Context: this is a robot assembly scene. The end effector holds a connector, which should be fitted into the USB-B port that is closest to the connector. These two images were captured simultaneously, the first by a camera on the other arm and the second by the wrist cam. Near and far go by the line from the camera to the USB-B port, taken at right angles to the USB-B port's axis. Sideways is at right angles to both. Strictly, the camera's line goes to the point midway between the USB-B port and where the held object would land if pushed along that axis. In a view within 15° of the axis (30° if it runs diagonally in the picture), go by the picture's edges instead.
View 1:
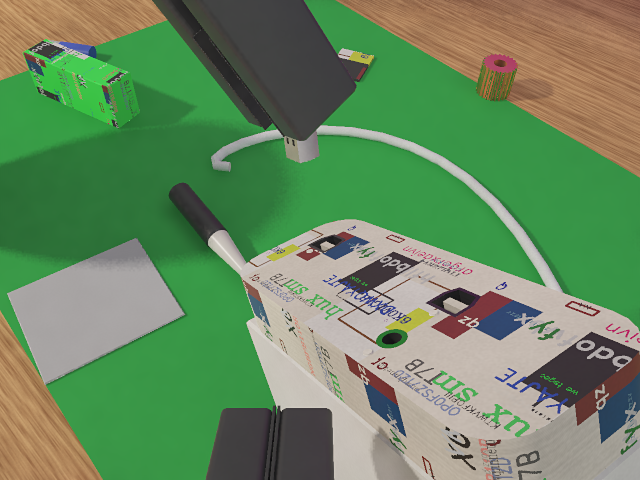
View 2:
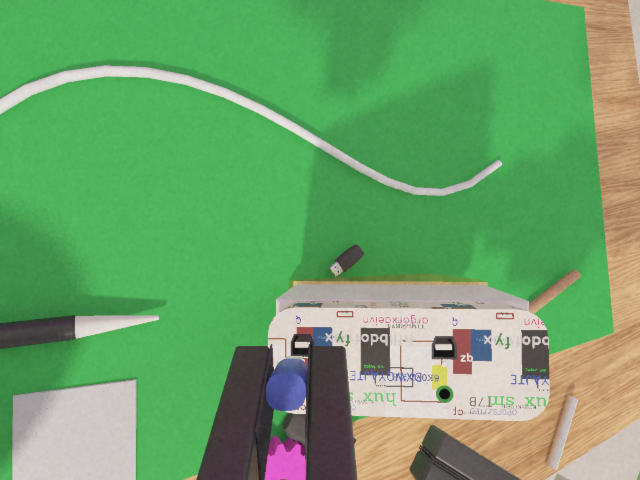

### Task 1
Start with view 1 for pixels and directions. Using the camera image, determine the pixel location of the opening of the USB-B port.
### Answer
[327, 242]

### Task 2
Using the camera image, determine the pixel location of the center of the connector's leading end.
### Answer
[304, 157]

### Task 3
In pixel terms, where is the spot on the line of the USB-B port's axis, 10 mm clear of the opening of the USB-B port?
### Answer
[319, 213]

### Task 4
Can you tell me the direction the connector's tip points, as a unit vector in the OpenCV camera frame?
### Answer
[0.11, 0.90, 0.42]

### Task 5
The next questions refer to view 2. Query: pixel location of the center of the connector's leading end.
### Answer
[294, 366]

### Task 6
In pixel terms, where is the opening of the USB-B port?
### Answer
[302, 345]

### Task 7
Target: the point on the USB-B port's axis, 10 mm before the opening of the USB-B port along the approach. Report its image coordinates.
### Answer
[299, 351]

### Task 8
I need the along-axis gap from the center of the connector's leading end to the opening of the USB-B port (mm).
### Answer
28.5 mm

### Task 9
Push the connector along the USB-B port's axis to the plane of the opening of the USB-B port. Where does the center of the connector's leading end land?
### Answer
[304, 346]

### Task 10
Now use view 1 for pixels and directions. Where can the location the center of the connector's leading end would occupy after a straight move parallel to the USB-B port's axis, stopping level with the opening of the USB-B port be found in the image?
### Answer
[328, 243]

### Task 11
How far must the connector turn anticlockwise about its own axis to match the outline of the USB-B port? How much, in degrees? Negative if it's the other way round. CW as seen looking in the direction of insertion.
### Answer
0.0

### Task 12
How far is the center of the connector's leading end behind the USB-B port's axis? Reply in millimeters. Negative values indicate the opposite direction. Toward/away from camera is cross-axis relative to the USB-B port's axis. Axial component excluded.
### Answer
-1.0

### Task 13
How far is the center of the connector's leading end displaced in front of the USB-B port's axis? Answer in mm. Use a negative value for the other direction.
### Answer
+1.0

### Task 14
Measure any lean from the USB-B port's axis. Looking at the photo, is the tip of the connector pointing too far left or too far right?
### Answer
It's pointing too far left.
